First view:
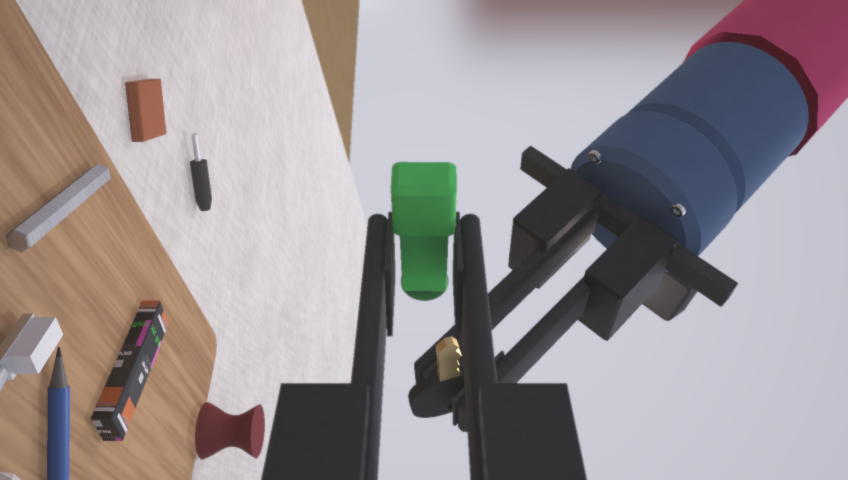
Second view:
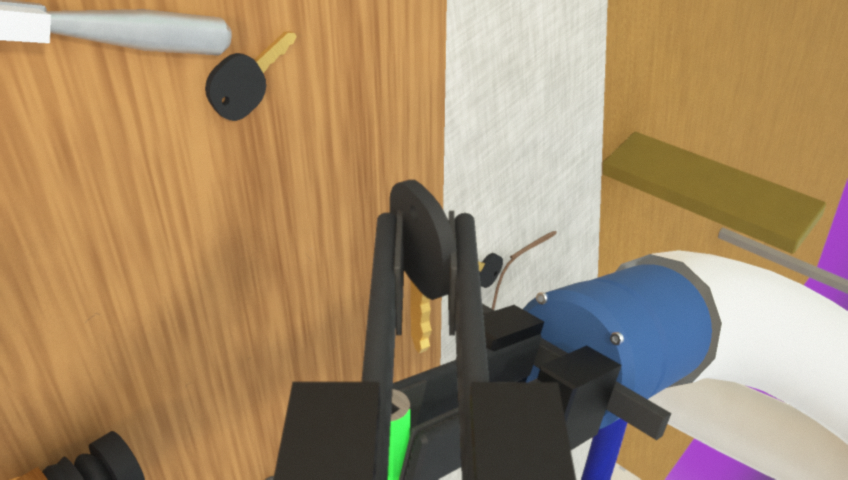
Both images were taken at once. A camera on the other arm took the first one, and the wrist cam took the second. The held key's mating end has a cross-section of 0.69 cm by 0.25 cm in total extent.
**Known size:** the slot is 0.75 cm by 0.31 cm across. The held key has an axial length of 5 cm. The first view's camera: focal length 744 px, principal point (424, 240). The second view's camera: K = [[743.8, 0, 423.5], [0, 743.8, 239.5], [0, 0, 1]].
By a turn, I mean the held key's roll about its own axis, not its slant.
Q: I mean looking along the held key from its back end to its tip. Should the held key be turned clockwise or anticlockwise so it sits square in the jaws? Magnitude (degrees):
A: 28.5 degrees clockwise
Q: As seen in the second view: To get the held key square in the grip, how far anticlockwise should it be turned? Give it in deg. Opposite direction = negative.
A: -28.5
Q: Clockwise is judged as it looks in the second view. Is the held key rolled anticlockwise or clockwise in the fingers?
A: Anticlockwise
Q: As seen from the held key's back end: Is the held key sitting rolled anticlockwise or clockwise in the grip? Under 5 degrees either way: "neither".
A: Anticlockwise
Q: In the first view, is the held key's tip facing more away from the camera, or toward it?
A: Toward
